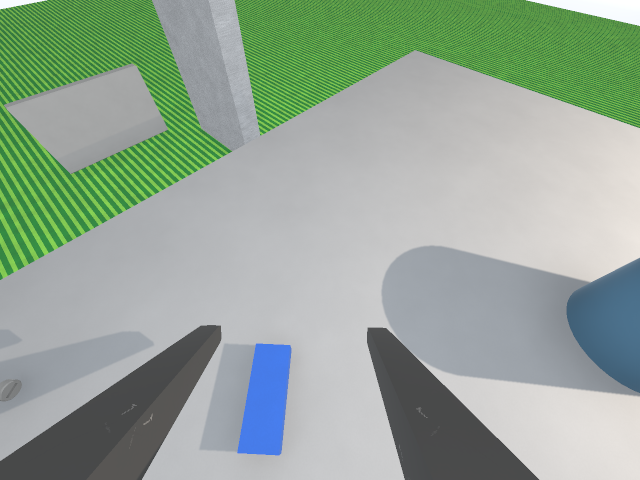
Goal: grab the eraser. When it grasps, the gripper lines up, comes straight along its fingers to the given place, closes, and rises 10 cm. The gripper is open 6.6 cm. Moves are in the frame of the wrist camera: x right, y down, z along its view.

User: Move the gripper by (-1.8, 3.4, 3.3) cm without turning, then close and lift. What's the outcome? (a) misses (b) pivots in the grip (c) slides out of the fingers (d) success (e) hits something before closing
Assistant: a

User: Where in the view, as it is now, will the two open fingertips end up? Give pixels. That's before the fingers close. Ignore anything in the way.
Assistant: (210, 371) and (325, 373)

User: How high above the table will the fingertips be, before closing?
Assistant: 2.0 cm

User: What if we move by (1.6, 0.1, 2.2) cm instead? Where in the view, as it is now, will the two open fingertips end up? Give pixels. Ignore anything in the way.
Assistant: (266, 320) and (389, 322)

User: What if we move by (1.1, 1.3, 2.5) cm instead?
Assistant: (258, 340) and (378, 342)

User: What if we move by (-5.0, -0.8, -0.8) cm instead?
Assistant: (93, 319) and (251, 321)

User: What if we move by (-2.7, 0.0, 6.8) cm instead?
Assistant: (219, 298) and (312, 299)
